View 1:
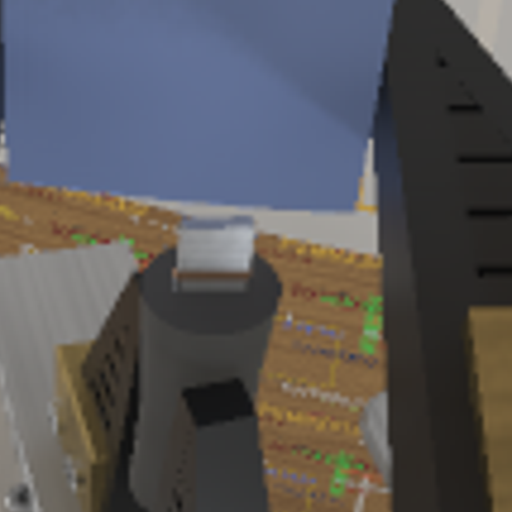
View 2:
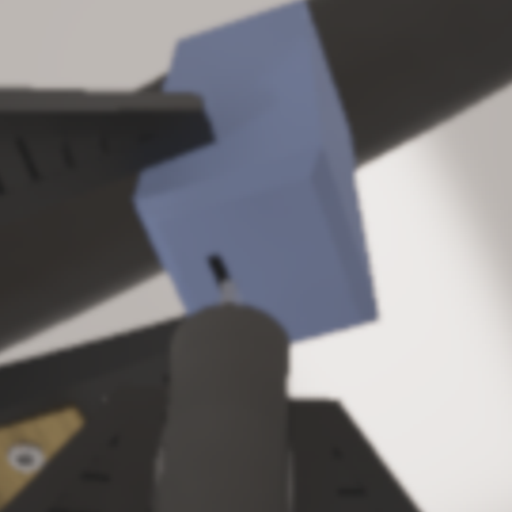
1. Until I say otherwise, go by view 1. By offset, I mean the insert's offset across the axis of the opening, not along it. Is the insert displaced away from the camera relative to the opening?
Yes
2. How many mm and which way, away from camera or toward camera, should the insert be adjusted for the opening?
2.3 mm toward the camera.
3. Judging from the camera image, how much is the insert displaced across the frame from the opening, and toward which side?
1.7 mm toward the right
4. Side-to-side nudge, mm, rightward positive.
-1.7 mm
